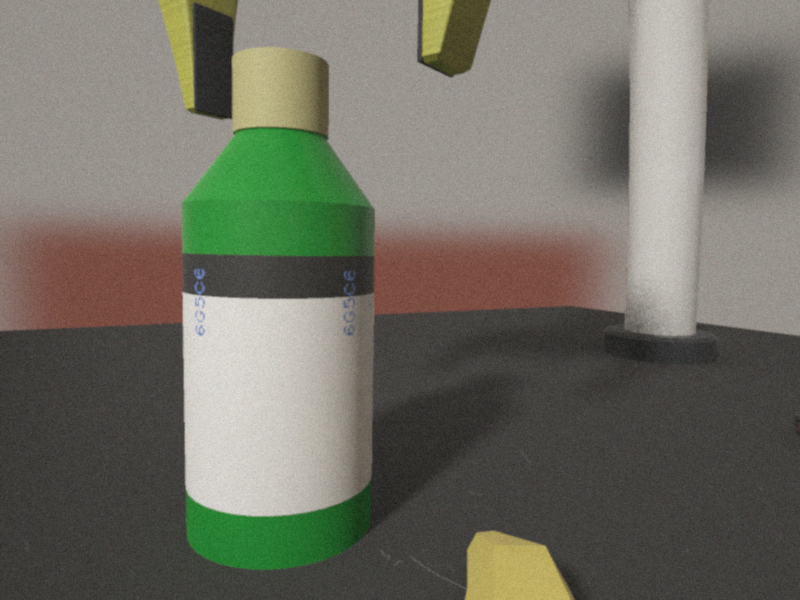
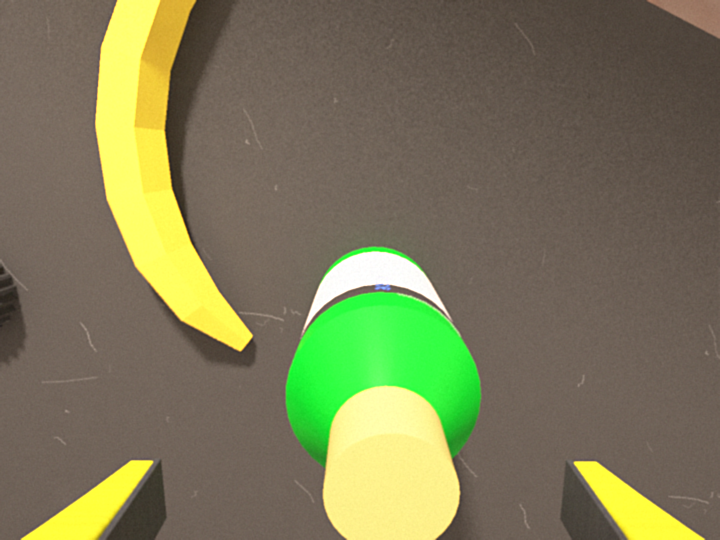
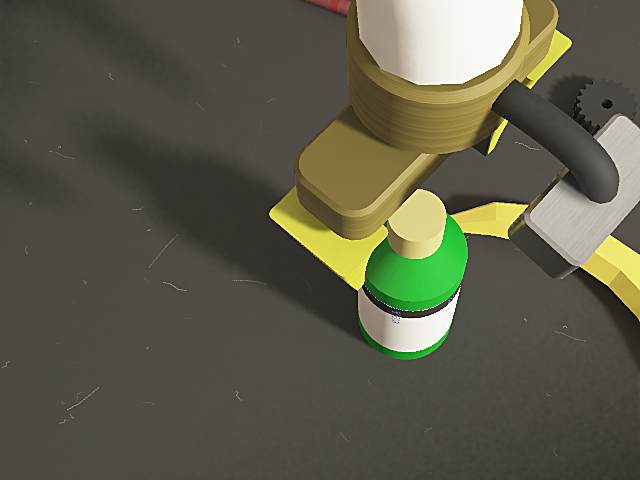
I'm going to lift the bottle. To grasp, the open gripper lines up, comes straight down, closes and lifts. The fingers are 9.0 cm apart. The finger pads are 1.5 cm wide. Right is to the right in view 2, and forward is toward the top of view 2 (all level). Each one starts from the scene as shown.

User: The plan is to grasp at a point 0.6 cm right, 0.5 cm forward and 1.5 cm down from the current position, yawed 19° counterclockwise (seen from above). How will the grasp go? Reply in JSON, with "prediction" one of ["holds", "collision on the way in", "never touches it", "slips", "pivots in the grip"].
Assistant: {"prediction": "holds"}

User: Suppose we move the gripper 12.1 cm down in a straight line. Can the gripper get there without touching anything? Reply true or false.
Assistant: false

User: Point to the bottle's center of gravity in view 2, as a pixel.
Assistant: (378, 348)

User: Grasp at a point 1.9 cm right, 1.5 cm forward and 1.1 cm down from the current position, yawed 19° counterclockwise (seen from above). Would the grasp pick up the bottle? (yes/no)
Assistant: yes

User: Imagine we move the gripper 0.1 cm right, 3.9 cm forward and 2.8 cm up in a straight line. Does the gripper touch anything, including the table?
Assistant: No.

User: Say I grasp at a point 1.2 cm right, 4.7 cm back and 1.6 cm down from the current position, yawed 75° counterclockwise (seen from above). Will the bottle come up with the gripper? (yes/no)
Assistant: no

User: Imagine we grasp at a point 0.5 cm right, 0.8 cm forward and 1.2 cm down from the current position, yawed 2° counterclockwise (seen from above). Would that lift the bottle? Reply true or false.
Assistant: true

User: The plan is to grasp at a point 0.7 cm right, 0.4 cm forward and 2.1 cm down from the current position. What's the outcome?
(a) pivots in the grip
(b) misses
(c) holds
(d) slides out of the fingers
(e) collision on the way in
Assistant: c

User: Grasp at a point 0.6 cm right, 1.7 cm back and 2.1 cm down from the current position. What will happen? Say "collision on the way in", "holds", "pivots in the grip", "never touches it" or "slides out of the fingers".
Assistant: slides out of the fingers

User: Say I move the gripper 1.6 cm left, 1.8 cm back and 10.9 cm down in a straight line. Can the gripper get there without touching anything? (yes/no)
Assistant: no

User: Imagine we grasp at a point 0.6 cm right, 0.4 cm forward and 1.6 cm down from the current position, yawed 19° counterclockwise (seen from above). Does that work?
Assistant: Yes

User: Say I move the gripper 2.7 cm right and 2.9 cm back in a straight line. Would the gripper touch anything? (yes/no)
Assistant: no

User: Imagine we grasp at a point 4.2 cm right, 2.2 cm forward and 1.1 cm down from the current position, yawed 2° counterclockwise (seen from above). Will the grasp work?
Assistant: No

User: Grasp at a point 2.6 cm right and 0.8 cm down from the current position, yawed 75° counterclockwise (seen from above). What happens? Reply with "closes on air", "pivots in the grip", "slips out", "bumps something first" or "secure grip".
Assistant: slips out
